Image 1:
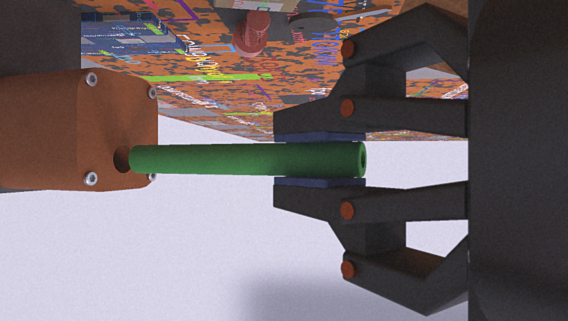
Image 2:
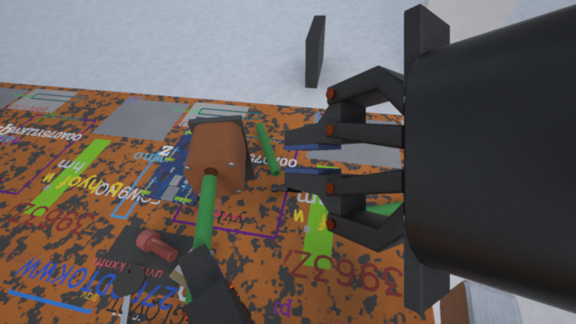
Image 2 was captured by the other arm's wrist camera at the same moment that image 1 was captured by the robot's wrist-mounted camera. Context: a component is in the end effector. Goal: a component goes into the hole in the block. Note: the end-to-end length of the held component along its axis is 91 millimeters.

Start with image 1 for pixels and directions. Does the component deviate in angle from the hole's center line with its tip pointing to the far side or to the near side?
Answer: far side
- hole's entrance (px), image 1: (123, 159)
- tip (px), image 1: (138, 159)
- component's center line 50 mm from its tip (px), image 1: (248, 159)
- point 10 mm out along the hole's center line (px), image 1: (143, 159)
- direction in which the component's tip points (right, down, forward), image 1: [-0.91, 0.00, 0.41]
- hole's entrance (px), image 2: (211, 172)
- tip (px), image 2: (209, 179)
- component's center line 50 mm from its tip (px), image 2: (203, 236)
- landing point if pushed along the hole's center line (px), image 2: (211, 172)
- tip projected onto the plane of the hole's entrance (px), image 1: (123, 159)
